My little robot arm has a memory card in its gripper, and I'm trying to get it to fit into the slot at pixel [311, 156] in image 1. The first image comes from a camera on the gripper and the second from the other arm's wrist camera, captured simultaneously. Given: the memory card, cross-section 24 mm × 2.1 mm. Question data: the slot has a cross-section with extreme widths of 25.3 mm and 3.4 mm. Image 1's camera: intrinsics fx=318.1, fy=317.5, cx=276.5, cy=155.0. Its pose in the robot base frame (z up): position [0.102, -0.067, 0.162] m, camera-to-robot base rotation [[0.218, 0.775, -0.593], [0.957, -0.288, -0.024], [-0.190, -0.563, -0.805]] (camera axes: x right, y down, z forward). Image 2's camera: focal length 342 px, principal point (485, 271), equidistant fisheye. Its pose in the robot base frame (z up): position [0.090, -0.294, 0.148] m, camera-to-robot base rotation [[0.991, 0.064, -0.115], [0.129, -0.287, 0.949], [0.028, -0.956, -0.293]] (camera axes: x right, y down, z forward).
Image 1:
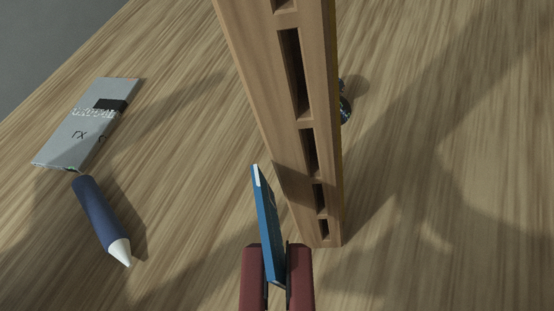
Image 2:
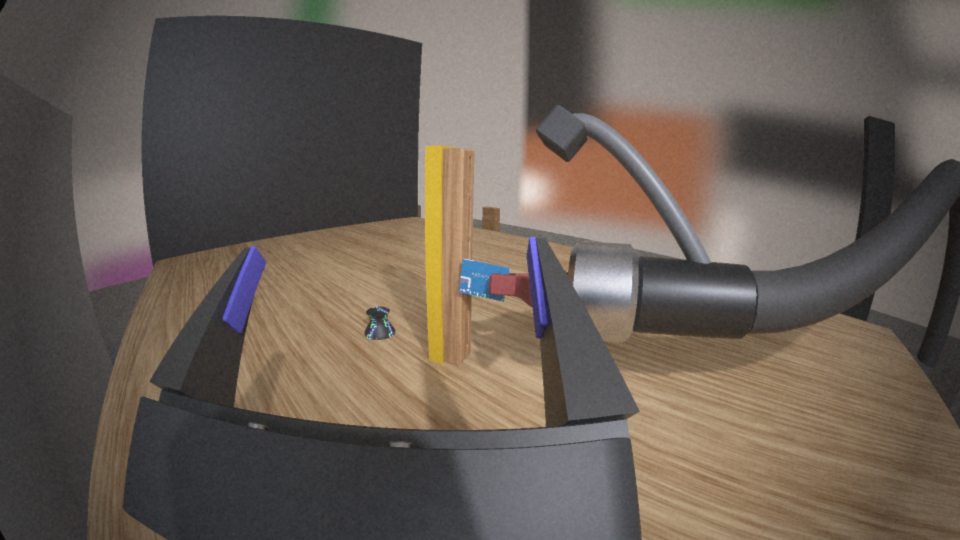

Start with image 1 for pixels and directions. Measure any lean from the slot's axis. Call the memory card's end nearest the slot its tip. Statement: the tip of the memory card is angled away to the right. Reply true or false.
false
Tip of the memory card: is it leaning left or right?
Left.
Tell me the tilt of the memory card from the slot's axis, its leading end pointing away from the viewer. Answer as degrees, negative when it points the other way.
-5
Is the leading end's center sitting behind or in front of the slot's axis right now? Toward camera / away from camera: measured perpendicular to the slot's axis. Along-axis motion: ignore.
behind
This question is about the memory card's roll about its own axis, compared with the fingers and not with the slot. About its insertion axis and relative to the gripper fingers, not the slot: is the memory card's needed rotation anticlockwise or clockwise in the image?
clockwise
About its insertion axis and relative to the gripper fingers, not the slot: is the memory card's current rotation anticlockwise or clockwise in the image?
anticlockwise
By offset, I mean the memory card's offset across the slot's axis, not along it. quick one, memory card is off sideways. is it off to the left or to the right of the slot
to the left
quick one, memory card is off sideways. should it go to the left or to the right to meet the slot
to the right
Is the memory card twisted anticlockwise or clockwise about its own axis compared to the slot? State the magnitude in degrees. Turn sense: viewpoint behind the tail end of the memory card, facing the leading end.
anticlockwise, 1°
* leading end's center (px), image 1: (263, 180)
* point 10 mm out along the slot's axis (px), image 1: (313, 186)
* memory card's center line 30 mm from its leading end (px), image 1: (279, 278)
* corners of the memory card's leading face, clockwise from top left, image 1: (249, 164), (256, 163), (273, 192), (268, 194)
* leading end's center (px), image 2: (461, 275)
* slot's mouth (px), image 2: (468, 257)
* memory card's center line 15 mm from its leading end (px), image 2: (482, 280)
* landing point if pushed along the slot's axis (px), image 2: (458, 275)
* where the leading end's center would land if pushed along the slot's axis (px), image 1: (263, 175)
